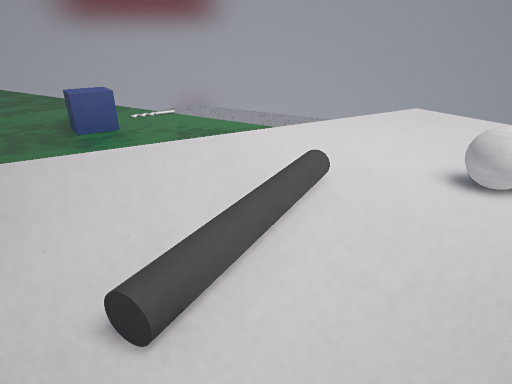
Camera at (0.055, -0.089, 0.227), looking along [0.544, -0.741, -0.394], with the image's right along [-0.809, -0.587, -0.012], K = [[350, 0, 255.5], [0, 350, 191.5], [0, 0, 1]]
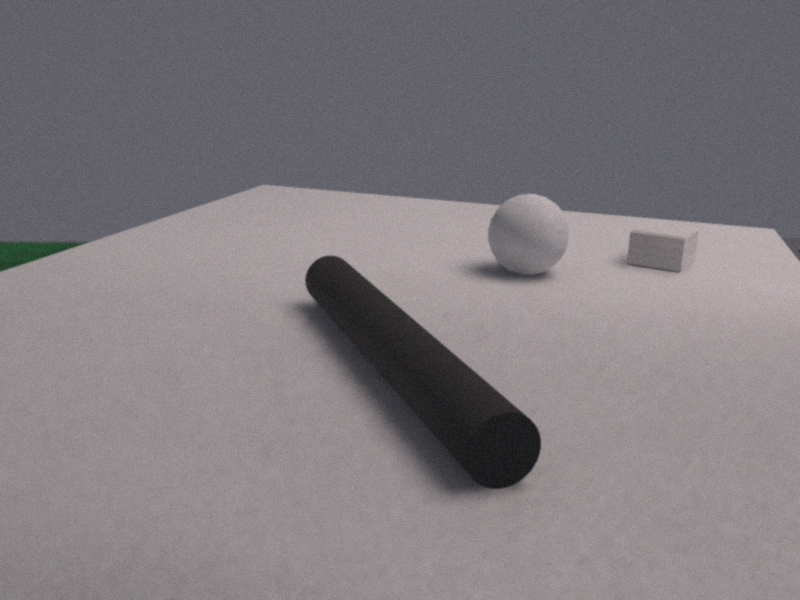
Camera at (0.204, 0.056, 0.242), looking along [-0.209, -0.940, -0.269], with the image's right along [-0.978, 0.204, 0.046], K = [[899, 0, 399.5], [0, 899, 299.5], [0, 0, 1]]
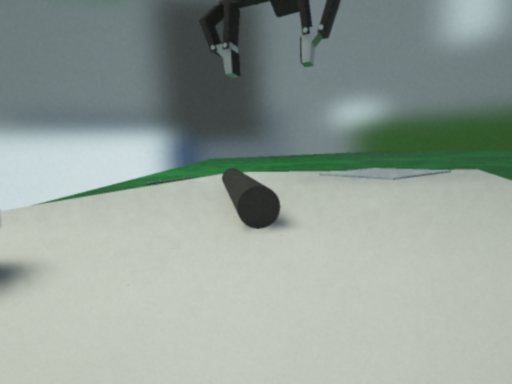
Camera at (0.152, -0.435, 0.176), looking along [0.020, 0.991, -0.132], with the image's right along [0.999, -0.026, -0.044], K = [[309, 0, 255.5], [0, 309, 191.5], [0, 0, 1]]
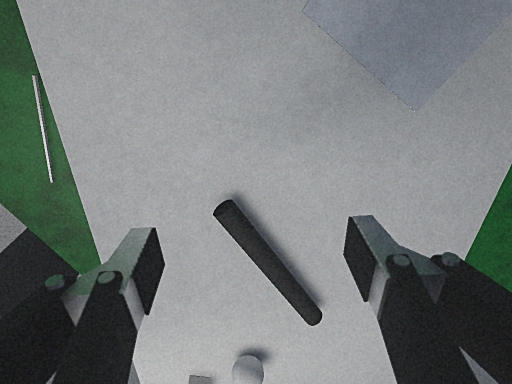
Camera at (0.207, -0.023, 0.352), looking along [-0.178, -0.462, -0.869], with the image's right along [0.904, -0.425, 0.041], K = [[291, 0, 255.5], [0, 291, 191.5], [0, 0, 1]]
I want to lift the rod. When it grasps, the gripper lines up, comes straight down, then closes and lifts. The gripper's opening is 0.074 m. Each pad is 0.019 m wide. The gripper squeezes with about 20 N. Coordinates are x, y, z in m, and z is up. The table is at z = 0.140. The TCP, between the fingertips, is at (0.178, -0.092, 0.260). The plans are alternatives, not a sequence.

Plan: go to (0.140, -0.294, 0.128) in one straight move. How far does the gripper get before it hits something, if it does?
About 0.223 m

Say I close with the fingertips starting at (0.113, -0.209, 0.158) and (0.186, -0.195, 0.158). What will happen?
It slips out as the fingers close.

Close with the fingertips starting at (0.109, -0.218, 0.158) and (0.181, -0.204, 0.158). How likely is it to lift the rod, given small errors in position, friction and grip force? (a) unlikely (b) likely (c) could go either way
a

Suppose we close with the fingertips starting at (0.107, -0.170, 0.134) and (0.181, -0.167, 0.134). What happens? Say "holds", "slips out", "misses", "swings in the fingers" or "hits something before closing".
hits something before closing

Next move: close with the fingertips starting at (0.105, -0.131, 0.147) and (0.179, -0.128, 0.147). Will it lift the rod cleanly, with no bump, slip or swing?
Yes.

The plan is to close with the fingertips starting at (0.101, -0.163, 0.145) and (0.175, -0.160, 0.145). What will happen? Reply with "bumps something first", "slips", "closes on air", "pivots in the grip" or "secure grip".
secure grip

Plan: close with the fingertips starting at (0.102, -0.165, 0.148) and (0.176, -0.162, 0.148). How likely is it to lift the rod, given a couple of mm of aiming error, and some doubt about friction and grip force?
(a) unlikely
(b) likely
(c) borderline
b

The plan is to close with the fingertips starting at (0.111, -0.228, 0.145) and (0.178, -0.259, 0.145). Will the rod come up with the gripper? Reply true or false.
true

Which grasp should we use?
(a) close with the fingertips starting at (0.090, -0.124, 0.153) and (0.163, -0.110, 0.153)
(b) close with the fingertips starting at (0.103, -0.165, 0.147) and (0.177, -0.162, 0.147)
(b)
